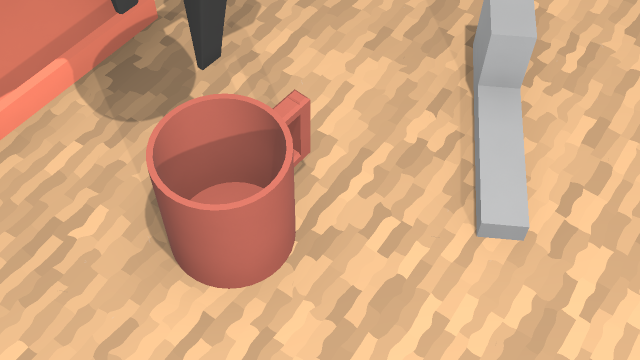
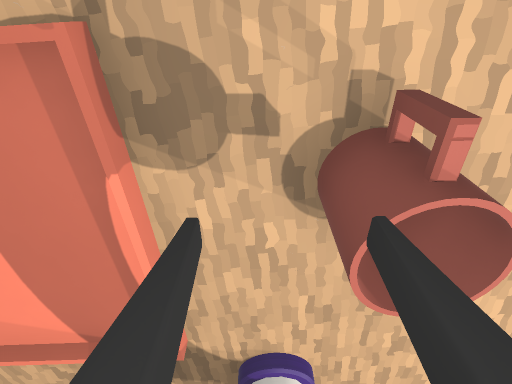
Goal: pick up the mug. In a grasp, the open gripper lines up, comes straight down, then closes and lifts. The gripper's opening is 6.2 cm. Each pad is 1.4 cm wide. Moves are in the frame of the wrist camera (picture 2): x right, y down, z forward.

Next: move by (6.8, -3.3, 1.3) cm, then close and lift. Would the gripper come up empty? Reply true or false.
false
